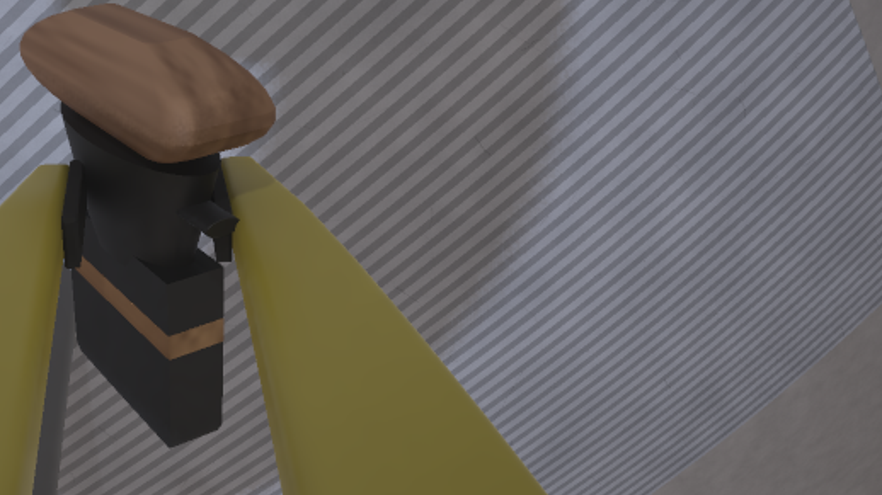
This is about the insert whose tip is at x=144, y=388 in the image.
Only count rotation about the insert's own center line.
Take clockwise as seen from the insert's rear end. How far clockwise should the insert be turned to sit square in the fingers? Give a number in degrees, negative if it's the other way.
28
